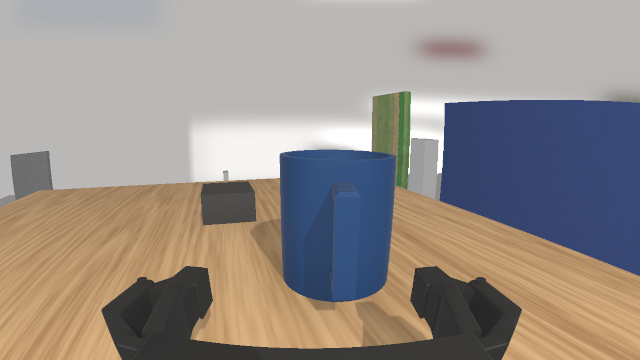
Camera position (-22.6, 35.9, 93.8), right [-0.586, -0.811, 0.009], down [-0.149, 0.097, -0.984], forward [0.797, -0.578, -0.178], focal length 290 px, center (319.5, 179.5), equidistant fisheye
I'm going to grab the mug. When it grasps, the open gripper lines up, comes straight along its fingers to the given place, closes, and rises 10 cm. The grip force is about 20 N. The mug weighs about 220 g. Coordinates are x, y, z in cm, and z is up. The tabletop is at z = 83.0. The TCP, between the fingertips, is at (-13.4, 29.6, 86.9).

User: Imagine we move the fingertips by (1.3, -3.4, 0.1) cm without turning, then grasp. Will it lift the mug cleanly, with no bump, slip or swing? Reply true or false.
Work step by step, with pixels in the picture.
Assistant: Open fingertips: (264, 257) and (430, 254)
Their height above the table: 4.0 cm
Way in: clear.
The fingers overlap it by 1.2 cm from their tips.
Width at the pads: 1.1 cm
Once gripped, the pads press on it head-on.
Weight: about 220 g
Center of mass: (337, 228)
The pads can hold that.
Answer: true

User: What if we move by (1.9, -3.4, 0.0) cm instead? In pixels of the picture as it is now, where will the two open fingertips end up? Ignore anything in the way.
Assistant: (259, 254) and (421, 252)

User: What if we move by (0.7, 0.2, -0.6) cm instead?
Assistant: (204, 288) and (396, 290)

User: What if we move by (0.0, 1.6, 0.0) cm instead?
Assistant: (176, 291) and (389, 297)

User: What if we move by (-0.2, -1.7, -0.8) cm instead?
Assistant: (246, 292) and (432, 287)
